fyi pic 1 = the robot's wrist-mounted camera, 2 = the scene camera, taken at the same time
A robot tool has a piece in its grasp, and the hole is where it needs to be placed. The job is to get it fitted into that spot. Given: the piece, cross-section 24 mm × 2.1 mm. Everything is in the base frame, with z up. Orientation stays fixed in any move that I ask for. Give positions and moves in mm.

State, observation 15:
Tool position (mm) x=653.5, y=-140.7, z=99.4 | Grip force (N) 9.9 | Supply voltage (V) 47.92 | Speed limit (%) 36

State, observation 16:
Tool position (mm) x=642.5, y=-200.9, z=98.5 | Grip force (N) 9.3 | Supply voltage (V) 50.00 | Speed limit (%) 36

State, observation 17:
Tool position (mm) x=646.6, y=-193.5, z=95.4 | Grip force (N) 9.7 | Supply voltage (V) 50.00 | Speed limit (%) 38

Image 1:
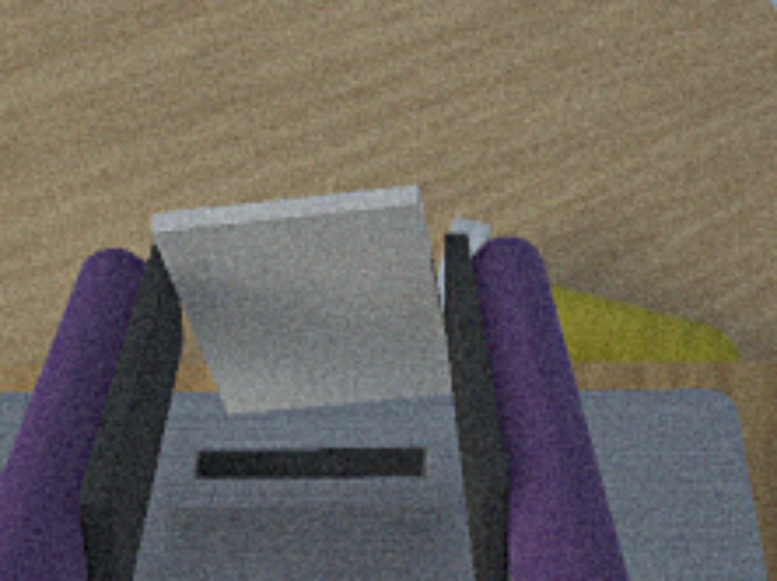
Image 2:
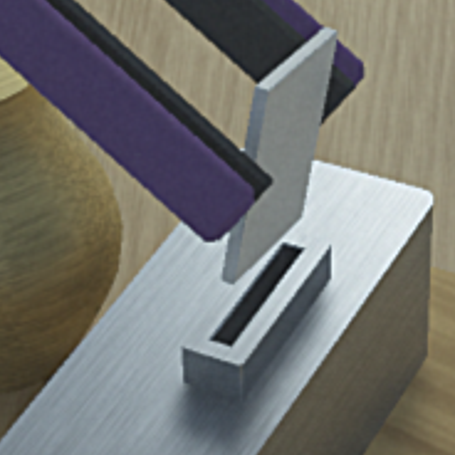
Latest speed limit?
38%
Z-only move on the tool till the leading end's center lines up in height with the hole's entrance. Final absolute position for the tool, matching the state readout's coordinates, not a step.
x=646.6, y=-193.5, z=83.9
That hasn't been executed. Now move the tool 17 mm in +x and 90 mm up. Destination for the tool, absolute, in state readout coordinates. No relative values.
x=663.6, y=-193.5, z=185.4
